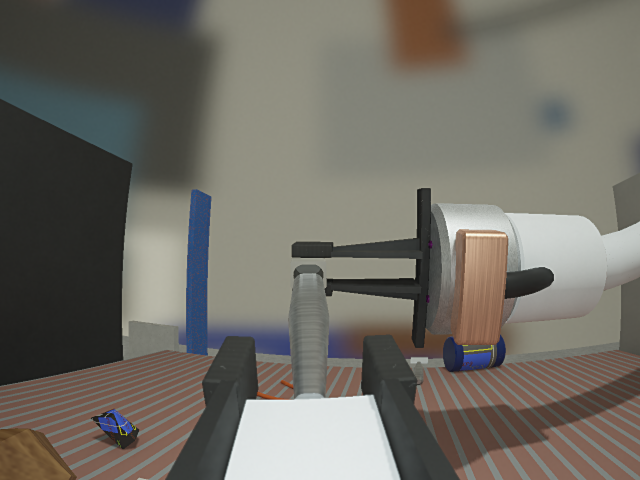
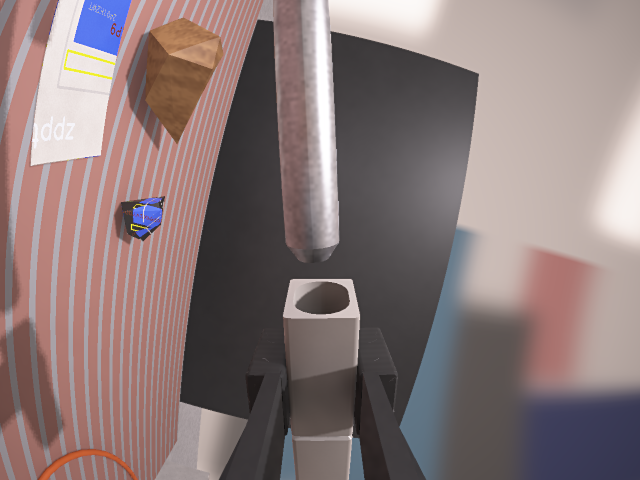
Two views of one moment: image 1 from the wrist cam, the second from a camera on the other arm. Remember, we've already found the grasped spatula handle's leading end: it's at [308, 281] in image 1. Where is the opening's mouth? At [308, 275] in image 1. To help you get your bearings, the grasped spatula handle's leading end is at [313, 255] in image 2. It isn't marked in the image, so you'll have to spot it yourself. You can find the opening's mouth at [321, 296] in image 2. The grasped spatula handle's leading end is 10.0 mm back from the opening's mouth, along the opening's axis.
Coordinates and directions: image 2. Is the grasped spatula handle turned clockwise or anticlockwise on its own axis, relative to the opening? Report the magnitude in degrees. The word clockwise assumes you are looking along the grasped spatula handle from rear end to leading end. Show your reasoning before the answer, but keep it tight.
Across its leading end, its midline runs from [297, 256] to [328, 254]
Matched to the opening, that would run from [297, 255] to [328, 254]
So it's rolled about 2° anticlockwise
Answer: anticlockwise, 2 deg
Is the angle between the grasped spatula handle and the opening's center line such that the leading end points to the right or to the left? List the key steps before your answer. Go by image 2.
Leading end at [313, 255]
50 mm back along its center line: [301, 25]
If it were straight, that would be at [311, 24]
The difference has a component of 9.6 px to the left
At about 4.82 px/mm, that's 9.6 / 4.82 = 2.0 mm
Its rear end leans asin(2.0 / 50) = 2° that way, so its leading end points to the right
Answer: right
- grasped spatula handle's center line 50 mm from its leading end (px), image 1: [308, 312]
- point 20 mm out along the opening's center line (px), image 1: [308, 282]
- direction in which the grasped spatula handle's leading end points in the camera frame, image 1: [-0.03, -0.14, 0.99]
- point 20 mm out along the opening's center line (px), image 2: [320, 210]
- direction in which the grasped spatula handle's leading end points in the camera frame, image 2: [0.05, 0.96, 0.28]
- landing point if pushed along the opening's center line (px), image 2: [313, 296]
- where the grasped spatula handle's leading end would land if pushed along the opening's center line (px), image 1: [308, 278]
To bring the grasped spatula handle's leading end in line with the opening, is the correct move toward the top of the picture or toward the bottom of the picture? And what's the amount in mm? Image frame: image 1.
up, 1.7 mm
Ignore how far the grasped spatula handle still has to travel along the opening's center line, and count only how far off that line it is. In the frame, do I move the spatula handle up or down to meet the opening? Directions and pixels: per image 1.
up
